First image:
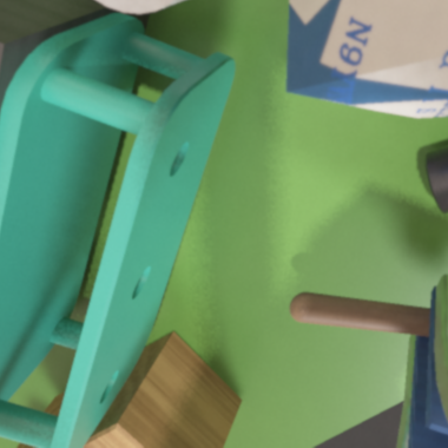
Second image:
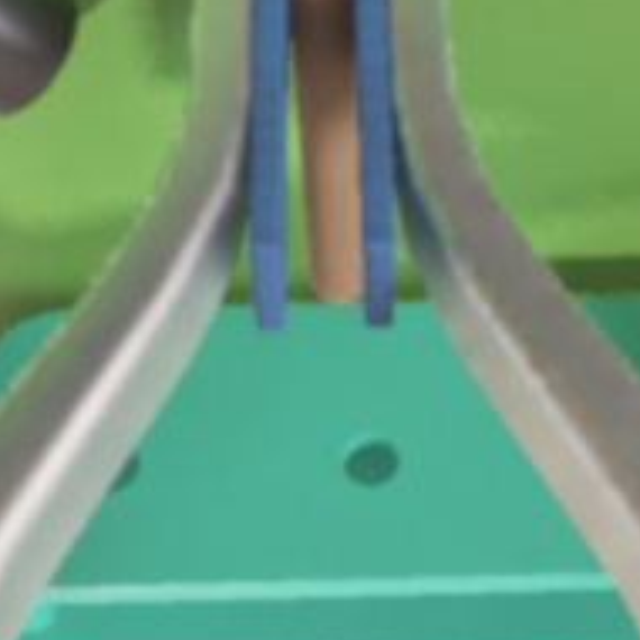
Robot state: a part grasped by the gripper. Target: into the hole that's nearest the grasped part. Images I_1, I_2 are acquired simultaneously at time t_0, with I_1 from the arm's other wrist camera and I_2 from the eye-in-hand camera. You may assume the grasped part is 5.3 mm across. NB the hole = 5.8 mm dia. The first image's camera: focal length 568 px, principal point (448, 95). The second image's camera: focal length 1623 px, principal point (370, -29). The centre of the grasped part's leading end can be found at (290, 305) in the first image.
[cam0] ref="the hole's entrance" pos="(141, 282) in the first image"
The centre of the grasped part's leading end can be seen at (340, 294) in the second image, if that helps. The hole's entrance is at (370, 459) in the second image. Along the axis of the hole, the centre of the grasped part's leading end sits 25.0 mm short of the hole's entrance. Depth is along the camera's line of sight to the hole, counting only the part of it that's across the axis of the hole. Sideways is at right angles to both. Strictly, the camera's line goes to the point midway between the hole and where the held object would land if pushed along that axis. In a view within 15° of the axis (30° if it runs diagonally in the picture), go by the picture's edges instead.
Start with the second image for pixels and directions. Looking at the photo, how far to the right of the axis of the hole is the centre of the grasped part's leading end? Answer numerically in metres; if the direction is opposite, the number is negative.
-0.003

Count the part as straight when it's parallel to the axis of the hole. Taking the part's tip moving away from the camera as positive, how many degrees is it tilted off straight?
-14.2°

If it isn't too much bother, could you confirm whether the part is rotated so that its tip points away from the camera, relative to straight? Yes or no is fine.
No

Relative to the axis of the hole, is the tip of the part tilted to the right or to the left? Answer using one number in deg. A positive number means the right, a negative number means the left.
2.1

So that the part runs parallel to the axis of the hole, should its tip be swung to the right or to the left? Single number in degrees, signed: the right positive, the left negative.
-2.1

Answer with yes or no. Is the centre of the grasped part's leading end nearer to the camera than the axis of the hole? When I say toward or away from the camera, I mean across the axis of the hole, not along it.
no

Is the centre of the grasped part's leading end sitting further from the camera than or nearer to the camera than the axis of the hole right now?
further
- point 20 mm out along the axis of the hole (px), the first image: (253, 320)
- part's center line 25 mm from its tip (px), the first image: (416, 320)
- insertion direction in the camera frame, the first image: [-0.91, -0.38, -0.14]
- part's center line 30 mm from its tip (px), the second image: (322, 16)
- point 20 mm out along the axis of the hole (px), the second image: (371, 355)
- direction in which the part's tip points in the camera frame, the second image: [0.04, 0.84, 0.53]
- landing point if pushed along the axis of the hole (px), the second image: (343, 428)
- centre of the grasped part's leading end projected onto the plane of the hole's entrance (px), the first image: (154, 258)
